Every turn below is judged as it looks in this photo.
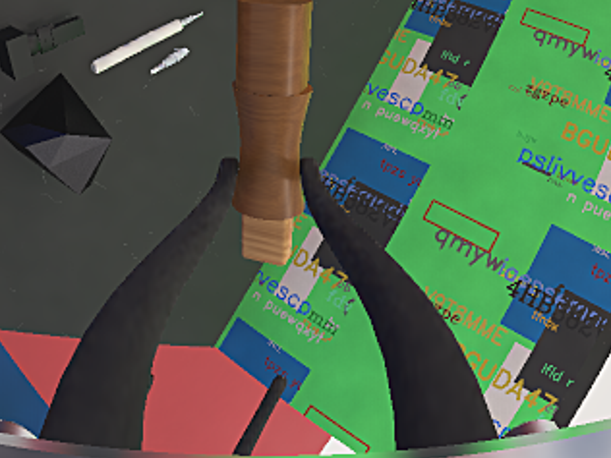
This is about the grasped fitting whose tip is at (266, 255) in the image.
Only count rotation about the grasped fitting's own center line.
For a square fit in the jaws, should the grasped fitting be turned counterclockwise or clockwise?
Counterclockwise
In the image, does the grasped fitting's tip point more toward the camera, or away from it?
Away
